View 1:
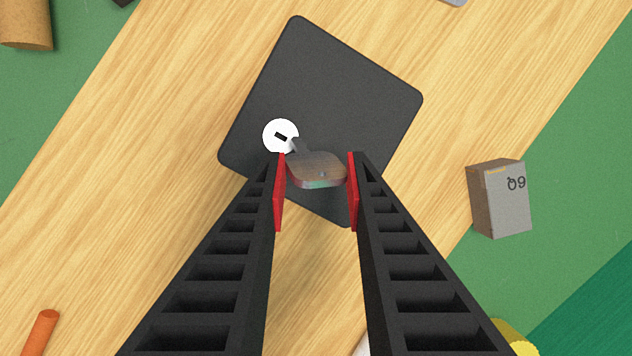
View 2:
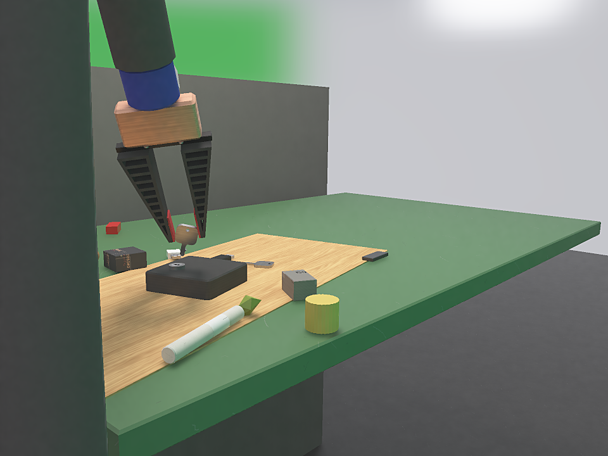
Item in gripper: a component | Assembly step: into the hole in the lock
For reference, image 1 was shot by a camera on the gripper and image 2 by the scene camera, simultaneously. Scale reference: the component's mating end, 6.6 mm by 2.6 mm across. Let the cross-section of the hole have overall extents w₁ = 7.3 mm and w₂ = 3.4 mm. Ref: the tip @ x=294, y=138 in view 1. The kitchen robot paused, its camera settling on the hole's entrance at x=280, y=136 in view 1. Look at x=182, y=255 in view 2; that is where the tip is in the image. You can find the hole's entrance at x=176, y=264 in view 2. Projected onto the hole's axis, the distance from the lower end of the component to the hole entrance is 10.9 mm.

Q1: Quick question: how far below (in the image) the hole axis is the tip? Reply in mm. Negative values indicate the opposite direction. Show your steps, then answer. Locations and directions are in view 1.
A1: Tip at x=294, y=138, hole at x=280, y=136
Gap along the axis ≈ 10.9 mm
Pushed straight in, it lands at x=293, y=137
Its miss has a component of 0.8 px down in the image
Scale that way ≈ 1.9 px/mm
Offset = 0.8 / 1.9 = 0.4 mm
=> 0.4
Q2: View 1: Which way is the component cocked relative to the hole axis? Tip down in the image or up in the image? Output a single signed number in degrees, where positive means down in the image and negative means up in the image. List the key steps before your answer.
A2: Tip at x=294, y=138
30 mm back along its center line: x=315, y=168
If it were straight, that would be at x=300, y=141
The difference has a component of 27.9 px down in the image
At about 2.33 px/mm, that's 27.9 / 2.33 = 12.0 mm
Its tail end leans asin(12.0 / 30) = 24° that way, so its tip points up in the image
=> -24
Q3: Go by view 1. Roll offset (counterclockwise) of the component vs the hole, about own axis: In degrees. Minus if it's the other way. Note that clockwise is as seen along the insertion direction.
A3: 29
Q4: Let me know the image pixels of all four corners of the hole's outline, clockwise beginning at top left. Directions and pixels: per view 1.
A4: x=276, y=130, x=288, y=137, x=285, y=142, x=273, y=136
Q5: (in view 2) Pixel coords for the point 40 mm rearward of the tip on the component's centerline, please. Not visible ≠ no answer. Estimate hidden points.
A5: x=188, y=227
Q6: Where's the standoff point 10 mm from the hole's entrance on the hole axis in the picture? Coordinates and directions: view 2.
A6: x=176, y=256
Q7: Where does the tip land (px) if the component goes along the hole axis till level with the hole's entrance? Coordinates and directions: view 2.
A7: x=182, y=264
